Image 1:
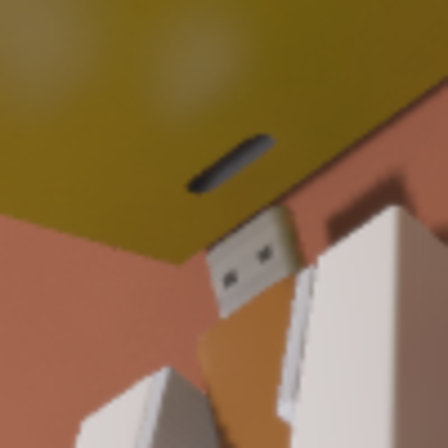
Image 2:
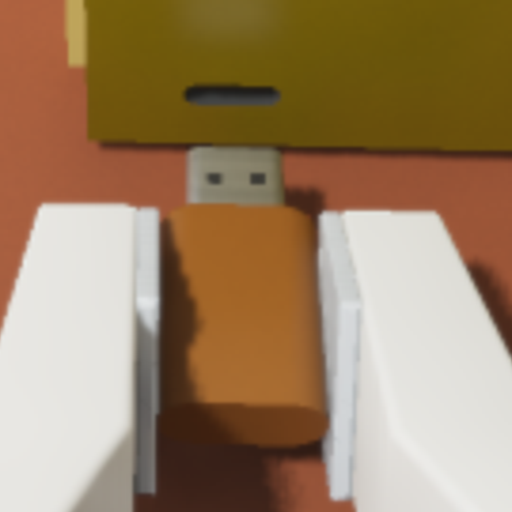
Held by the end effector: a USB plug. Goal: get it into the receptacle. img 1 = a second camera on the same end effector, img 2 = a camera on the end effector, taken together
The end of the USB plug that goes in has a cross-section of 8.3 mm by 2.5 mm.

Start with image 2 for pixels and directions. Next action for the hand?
It's lined up and straight, so push it straight in.
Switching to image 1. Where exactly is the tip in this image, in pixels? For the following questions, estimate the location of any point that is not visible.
(248, 232)
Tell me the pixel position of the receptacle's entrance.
(229, 164)
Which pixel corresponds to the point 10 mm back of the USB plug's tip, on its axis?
(279, 349)
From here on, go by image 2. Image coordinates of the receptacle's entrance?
(232, 95)
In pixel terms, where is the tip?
(234, 154)
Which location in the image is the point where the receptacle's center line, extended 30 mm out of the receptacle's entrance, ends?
(240, 420)
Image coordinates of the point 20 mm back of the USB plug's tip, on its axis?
(241, 373)
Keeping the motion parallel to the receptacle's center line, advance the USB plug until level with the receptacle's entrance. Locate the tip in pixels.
(232, 95)
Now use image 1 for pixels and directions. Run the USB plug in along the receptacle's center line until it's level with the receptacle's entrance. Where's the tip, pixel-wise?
(230, 164)
